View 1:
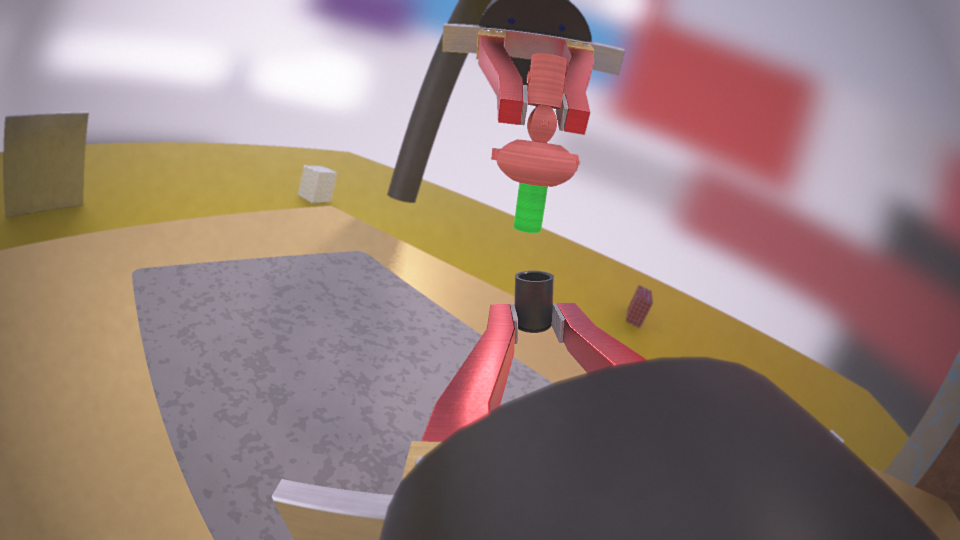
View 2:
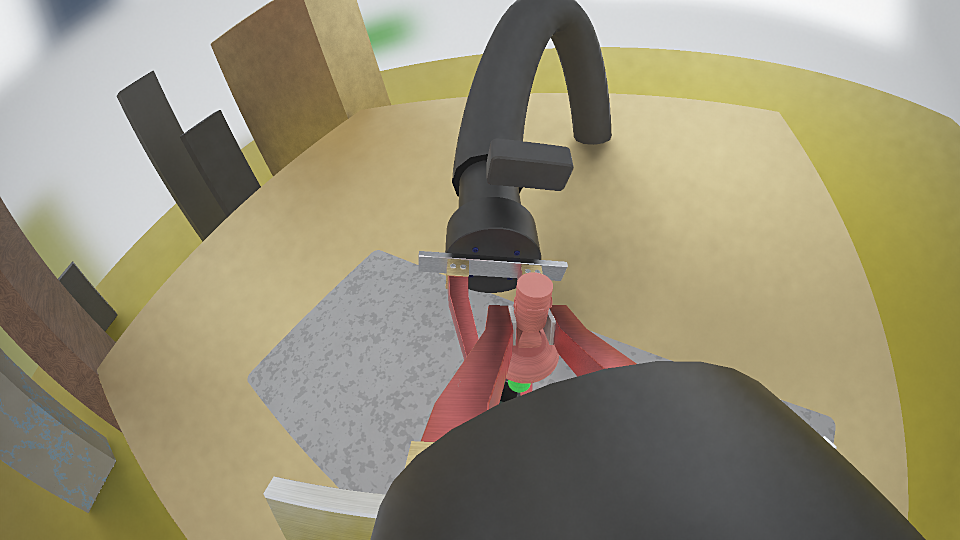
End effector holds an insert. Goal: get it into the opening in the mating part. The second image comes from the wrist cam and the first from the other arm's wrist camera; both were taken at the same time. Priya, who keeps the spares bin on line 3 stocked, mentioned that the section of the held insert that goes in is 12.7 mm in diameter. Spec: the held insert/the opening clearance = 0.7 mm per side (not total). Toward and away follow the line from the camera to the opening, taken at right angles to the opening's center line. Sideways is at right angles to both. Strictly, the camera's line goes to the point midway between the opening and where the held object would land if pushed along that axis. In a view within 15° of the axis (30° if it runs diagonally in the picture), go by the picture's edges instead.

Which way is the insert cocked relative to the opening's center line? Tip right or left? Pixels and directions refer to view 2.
right
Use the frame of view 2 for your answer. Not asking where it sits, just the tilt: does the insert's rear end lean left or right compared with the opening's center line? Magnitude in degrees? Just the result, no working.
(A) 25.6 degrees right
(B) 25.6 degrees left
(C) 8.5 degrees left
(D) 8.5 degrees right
C
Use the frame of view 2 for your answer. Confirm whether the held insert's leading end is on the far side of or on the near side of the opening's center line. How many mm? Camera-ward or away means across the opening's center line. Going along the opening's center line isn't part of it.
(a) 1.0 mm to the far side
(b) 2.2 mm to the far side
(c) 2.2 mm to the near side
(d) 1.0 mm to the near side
c
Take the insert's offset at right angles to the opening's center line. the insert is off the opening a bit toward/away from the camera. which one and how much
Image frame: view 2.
toward, 2.2 mm
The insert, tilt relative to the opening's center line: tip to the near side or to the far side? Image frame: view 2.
near side
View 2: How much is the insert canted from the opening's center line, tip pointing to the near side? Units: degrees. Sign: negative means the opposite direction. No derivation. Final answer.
1.8
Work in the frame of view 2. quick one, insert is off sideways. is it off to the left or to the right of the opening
to the right
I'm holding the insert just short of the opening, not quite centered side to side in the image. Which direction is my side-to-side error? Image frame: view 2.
Rightward.
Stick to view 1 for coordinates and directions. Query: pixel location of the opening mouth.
(534, 275)
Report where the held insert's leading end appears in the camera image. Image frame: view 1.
(527, 229)
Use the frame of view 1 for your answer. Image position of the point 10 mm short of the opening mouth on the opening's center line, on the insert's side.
(535, 254)
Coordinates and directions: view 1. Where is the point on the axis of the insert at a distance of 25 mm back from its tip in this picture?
(534, 174)
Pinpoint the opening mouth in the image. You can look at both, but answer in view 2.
(506, 391)
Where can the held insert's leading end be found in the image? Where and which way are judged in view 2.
(519, 383)
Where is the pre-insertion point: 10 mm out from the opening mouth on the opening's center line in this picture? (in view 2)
(509, 384)
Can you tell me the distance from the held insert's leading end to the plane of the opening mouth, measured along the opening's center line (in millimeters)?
20.6
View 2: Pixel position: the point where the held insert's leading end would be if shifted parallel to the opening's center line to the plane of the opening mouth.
(511, 397)
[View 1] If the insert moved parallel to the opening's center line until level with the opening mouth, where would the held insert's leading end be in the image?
(526, 273)
